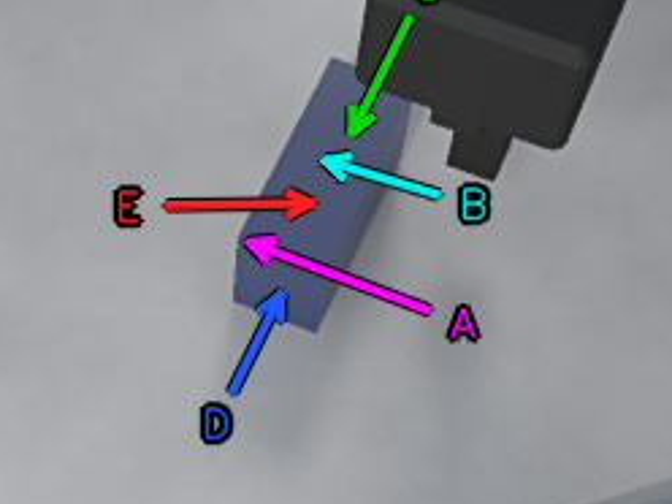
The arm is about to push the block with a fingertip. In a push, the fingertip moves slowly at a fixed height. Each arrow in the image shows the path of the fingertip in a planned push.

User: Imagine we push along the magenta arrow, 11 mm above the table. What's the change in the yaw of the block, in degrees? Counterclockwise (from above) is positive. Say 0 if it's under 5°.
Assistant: -46
